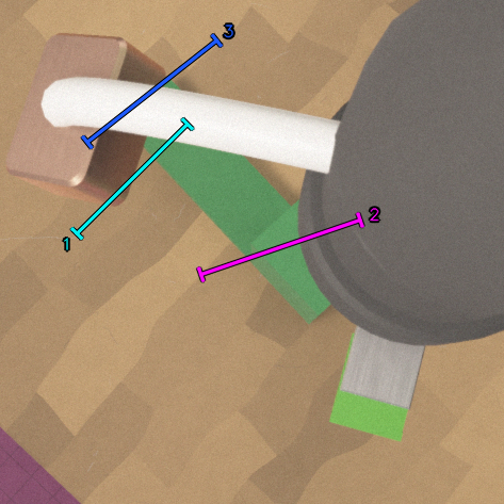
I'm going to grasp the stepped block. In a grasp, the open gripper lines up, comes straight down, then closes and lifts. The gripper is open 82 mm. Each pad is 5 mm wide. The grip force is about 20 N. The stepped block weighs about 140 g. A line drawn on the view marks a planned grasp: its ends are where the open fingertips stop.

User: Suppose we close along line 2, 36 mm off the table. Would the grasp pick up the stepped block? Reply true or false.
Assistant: true
